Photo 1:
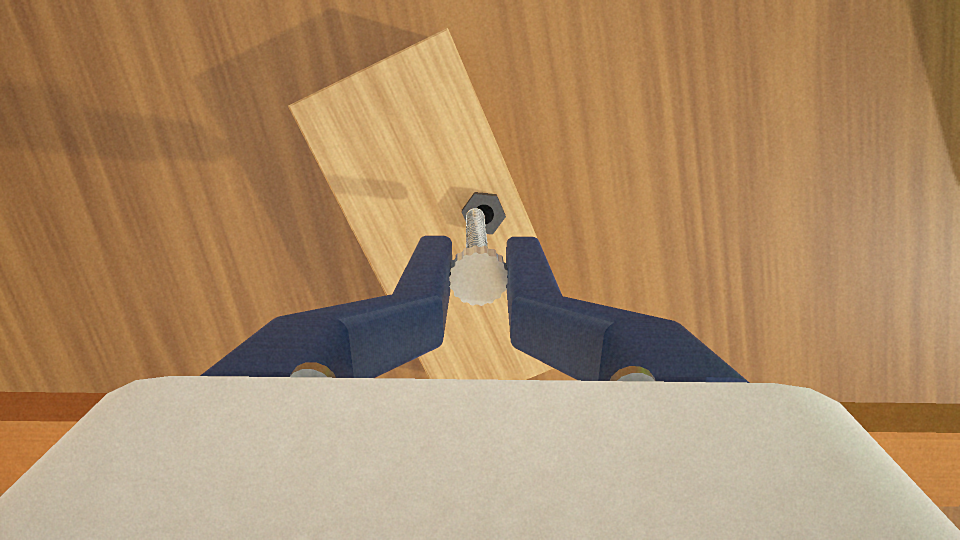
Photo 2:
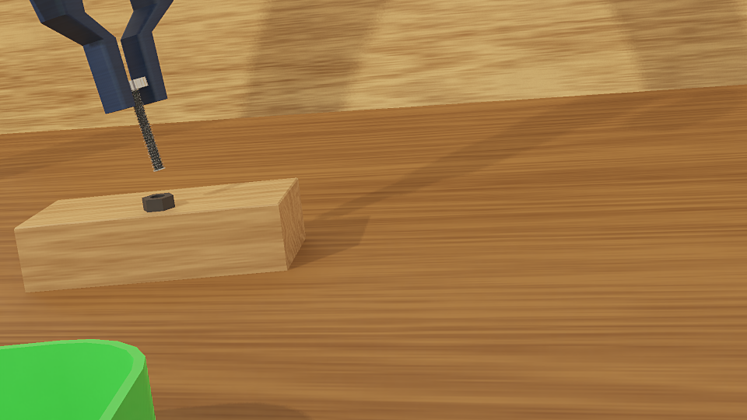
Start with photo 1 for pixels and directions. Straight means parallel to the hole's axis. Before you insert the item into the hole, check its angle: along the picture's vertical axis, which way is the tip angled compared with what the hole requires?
Up
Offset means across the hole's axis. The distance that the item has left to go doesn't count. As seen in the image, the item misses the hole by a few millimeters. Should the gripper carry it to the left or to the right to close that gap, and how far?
To the right, 2 mm
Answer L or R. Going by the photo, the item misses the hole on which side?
L
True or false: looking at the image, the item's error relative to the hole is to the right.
False
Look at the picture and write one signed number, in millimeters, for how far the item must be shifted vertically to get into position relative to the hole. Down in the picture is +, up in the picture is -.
+1 mm
